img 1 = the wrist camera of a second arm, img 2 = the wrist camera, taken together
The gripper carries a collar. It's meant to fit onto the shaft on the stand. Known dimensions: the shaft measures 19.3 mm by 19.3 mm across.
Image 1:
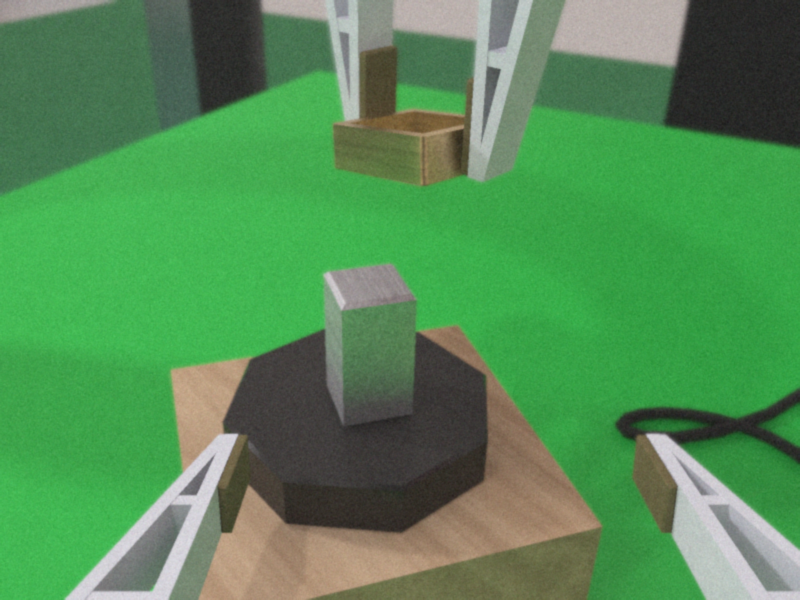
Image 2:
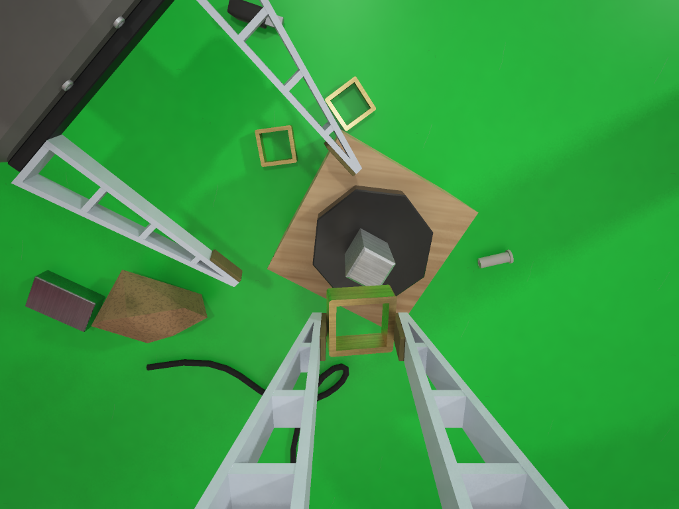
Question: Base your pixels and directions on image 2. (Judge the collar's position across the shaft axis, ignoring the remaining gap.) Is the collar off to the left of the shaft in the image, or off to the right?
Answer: It's off to the left.
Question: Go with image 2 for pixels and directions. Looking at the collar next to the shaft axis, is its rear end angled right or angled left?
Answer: right
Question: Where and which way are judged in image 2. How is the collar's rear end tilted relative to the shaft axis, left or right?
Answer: right
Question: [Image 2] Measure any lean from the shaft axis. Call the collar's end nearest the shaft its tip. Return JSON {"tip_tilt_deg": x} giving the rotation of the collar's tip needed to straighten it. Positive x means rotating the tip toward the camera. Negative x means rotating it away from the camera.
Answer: {"tip_tilt_deg": -6}
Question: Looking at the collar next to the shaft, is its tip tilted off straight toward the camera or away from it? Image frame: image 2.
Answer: Its tip is tilted off toward the camera.
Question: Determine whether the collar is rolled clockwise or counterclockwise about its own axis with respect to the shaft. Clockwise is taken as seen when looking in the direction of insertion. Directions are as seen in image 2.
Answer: counterclockwise
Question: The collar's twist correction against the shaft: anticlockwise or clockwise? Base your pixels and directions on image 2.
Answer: The twist correction is clockwise.
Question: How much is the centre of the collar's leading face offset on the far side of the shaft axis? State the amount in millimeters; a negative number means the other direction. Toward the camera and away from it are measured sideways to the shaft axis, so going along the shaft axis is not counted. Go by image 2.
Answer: +6.9
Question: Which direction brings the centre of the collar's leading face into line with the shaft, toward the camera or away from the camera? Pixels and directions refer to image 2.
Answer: toward
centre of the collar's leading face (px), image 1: (418, 166)
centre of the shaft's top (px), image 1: (369, 282)
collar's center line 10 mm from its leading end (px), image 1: (418, 123)
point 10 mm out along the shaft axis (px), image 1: (369, 247)
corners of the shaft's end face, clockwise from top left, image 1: (329, 271), (390, 263), (410, 293), (345, 303)
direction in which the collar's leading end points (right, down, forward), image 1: [0.02, 0.93, 0.37]
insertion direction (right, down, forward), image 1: [-0.02, 0.86, 0.51]
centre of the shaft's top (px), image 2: (370, 271)
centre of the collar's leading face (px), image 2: (358, 314)
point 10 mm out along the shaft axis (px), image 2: (372, 278)
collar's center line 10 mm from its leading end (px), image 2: (362, 326)
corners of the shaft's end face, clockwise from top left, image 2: (365, 250), (392, 265), (376, 291), (348, 276)
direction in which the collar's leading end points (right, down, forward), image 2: [-0.13, -0.39, 0.91]
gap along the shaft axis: 31.2 mm
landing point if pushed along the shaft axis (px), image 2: (355, 285)
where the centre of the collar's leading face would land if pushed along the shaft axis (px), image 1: (414, 282)
